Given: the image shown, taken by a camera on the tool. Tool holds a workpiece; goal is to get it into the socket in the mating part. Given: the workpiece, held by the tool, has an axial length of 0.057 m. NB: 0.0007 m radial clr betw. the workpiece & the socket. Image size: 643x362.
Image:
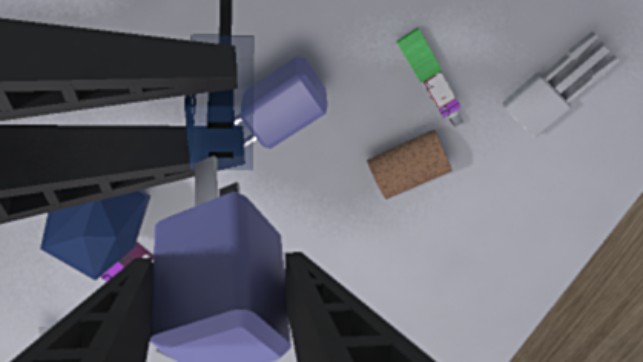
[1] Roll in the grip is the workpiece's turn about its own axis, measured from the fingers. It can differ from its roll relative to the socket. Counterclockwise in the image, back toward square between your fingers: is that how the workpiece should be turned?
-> No

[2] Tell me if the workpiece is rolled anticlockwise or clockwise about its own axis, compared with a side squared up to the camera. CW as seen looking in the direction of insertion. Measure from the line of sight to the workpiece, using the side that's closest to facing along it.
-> anticlockwise

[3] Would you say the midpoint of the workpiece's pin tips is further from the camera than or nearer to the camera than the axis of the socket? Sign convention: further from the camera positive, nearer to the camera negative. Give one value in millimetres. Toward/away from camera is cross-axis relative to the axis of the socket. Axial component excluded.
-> -2.5

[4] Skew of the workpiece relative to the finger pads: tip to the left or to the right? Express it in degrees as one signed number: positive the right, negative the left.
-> 0

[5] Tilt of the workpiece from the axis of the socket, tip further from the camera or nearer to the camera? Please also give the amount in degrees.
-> further, 1 degree

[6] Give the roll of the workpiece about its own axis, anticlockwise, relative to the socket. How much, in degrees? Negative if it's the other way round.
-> 29
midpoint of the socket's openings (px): [220, 140]
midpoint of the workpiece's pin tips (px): [217, 173]
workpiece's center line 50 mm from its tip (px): [221, 329]
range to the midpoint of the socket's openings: 19.9 cm
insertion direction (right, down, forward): [0.00, -0.84, 0.54]
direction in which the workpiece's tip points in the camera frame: [-0.06, -0.83, 0.55]
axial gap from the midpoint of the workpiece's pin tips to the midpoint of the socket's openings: 15.0 mm
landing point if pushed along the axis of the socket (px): [219, 134]
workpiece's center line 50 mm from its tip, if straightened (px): [209, 331]
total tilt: 4 degrees
